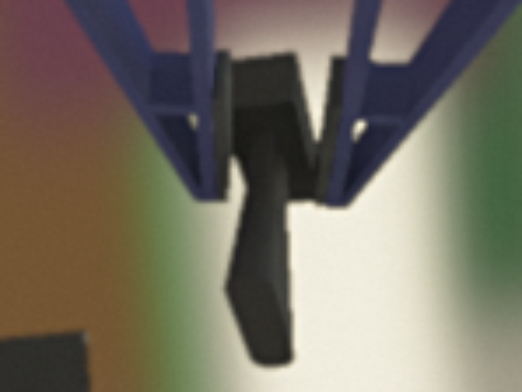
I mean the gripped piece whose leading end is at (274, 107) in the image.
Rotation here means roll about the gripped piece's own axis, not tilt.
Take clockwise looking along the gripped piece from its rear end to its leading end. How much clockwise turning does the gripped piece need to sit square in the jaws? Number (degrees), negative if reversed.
13.0
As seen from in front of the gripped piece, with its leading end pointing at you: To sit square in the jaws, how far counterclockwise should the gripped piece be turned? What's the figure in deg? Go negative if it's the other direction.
13.0
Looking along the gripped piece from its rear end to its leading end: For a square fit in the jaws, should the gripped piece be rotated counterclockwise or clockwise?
clockwise
